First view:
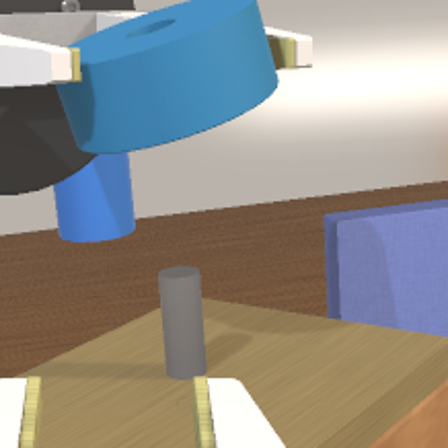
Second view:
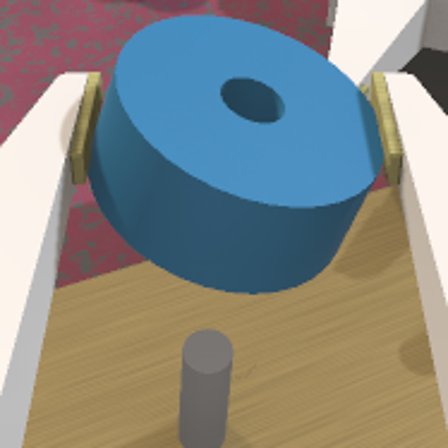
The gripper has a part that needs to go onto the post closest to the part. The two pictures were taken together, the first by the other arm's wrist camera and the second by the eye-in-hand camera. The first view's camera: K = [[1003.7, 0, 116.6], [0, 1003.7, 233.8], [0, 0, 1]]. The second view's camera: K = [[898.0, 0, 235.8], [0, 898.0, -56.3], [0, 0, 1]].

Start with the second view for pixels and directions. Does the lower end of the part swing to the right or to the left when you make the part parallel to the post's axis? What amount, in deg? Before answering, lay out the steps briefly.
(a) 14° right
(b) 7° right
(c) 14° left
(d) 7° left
Lower end at (217, 183)
10 mm back along its center line: (239, 132)
If it were straight, that would be at (221, 129)
The difference has a component of 17.7 px to the right
At about 7.13 px/mm, that's 17.7 / 7.13 = 2.5 mm
Its upper end leans asin(2.5 / 10) = 14° that way, so its lower end points to the left
=> a

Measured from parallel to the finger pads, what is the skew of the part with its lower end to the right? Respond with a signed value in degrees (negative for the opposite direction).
-18

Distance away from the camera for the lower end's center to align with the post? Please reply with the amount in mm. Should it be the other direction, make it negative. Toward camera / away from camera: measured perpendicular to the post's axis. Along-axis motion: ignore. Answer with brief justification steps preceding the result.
The second view: lower end at (217, 183), post at (207, 350)
The first view: lower end at (176, 111), post at (178, 272)
Let g be the gap along the axis, d the offset away from the second view's camera, and s the offset to the right in the second view
s ≈ -0.3 mm
In the second view it looks 22.2 mm out along the axis: 0.61 g + 0.79 d = 22.2
In the first view it looks 29.3 mm out along the axis: 0.96 g - 0.25 d - 0.12 s = 29.3
Solving: g = 31.5 mm, d = 3.8 mm
=> -3.8

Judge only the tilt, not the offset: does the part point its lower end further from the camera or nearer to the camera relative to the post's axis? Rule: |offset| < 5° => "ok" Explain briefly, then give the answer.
Lower end at (217, 183)
10 mm back along its center line: (239, 132)
If it were straight, that would be at (221, 129)
The difference has a component of 0.6 px further from the camera
At about 4.68 px/mm, that's 0.6 / 4.68 = 0.1 mm
Its upper end leans asin(0.1 / 10) = 1° that way, so its lower end points nearer to the camera
=> ok
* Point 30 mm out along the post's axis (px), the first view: (166, 118)
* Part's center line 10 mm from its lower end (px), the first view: (160, 60)
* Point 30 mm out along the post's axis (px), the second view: (218, 210)
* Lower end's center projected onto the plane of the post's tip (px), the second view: (207, 330)
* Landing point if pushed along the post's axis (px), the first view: (189, 276)
